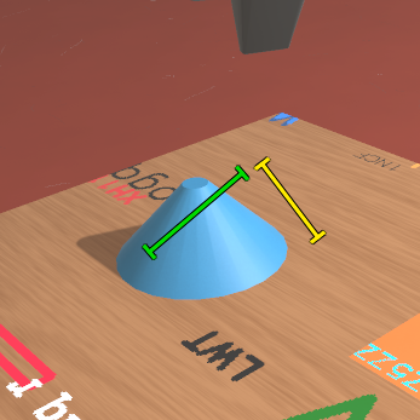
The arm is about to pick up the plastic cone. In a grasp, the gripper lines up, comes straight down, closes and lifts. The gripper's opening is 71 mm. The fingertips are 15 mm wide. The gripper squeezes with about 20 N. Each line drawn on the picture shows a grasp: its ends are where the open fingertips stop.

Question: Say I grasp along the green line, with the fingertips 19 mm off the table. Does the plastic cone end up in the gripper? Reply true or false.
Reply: false
